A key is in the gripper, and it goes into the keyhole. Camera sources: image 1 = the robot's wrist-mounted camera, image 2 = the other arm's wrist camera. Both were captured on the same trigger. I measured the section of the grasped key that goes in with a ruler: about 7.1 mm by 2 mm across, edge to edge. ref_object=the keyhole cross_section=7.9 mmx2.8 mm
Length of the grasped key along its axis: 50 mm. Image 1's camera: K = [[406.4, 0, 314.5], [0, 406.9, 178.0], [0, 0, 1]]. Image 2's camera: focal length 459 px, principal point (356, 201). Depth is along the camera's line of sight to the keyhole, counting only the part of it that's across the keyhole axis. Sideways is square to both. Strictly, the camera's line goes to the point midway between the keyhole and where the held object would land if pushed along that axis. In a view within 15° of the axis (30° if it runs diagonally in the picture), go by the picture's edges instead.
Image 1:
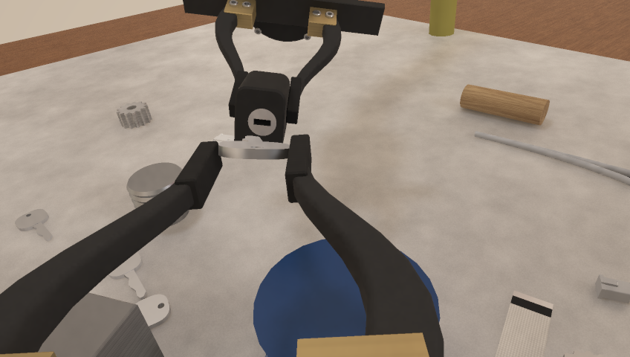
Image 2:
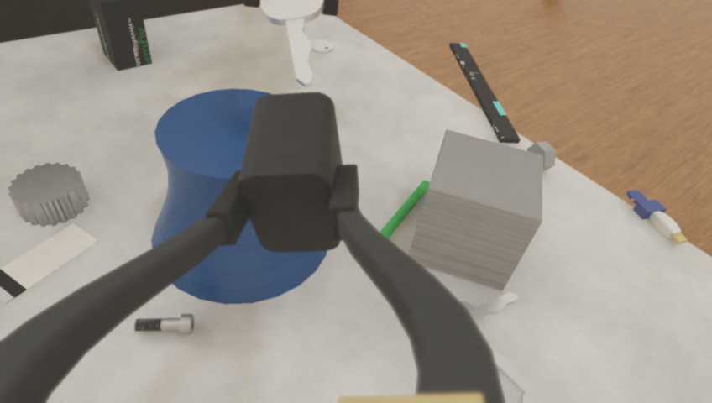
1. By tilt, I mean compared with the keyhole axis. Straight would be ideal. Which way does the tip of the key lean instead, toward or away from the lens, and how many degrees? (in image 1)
Away from the lens, 20°
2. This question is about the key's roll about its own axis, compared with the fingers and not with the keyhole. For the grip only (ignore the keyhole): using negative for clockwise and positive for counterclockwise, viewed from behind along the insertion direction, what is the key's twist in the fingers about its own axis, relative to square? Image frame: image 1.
-7°
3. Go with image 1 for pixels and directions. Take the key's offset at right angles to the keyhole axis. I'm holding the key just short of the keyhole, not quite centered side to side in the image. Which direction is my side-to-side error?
Leftward.
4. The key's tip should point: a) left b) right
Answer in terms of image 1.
b
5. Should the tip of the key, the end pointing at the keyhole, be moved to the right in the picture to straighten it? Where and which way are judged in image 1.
Yes
